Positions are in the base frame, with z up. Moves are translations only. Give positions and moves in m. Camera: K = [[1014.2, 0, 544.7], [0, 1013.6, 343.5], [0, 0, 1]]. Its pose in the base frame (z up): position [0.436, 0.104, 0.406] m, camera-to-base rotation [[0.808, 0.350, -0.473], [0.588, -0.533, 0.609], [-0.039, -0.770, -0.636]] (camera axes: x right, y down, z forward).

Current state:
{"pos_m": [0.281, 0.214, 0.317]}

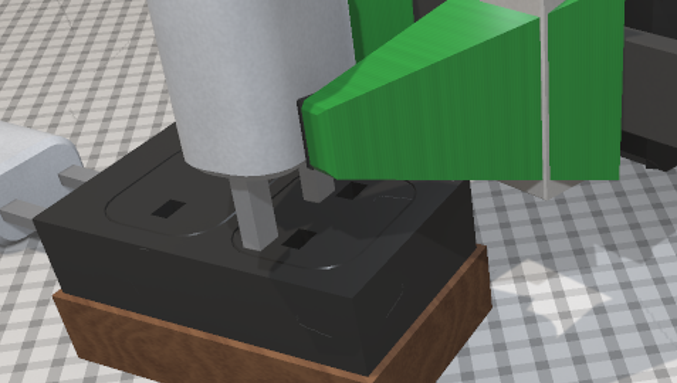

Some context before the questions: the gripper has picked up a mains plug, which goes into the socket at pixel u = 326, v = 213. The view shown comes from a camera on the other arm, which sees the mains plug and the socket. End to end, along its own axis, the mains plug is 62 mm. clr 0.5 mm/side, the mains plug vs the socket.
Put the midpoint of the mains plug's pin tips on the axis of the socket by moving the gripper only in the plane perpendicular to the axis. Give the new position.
[0.272, 0.230, 0.317]
